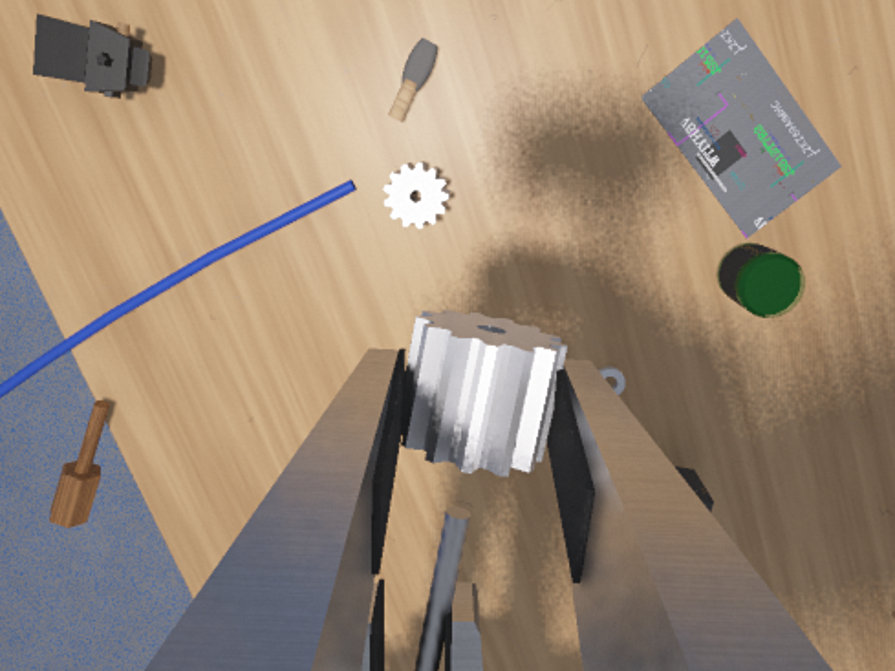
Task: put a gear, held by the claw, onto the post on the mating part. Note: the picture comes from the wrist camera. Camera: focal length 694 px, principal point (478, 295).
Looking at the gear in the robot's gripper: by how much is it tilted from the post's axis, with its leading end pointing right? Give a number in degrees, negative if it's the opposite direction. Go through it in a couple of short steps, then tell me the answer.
Leading end at (468, 442)
20 mm back along its center line: (488, 344)
If it were straight, that would be at (488, 344)
The difference has a component of 0.0 px left
At about 5.25 px/mm, that's 0.0 / 5.25 = 0.0 mm
Its rear end leans asin(0.0 / 20) = 0° that way
Answer: 0
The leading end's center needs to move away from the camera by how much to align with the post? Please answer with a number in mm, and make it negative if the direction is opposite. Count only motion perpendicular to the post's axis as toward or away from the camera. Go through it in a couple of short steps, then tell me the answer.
Leading end at (468, 442), post at (458, 512)
Gap along the axis ≈ 15.2 mm
Pushed straight on, it lands at (454, 514)
Its miss has a component of 2.6 px closer to the camera
Scale that way ≈ 2.32 px/mm
Offset = 2.6 / 2.32 = 1.1 mm
Answer: 1.1
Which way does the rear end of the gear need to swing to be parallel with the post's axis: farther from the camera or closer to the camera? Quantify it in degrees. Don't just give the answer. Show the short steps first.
If it were straight, the gear would be seen about 69° from end-on
It's seen about 69° from end-on
Its rear end leans 69 - 69 = 0°
Answer: 0 degrees
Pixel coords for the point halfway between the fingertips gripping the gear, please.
(477, 390)
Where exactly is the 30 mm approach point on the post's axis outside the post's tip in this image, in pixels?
(487, 369)
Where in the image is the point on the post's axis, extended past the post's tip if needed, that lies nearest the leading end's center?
(473, 441)
